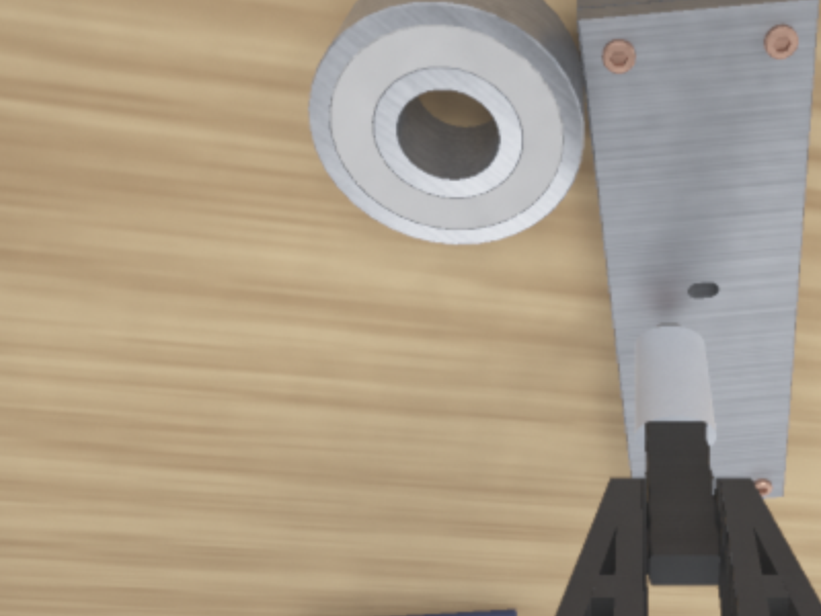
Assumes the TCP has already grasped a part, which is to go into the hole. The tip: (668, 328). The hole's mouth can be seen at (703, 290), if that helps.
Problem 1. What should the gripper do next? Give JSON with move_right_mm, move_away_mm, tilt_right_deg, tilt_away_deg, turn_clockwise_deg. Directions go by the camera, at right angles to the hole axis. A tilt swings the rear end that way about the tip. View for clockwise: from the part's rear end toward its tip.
{"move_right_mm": 7.4, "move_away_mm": -5.6, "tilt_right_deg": 2, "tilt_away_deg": 9, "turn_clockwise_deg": -4}
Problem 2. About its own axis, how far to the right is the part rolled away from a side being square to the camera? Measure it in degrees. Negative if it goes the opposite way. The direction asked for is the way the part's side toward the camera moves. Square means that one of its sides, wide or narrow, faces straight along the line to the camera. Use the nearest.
4
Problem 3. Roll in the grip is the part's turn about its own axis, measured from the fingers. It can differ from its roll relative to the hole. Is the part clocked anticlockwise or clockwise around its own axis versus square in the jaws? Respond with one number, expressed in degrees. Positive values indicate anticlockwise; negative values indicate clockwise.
0
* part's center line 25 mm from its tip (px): (674, 418)
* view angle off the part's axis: 34 degrees
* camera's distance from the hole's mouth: 14.8 cm
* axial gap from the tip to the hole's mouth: 2.7 mm
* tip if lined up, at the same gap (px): (705, 300)
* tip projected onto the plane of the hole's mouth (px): (667, 319)
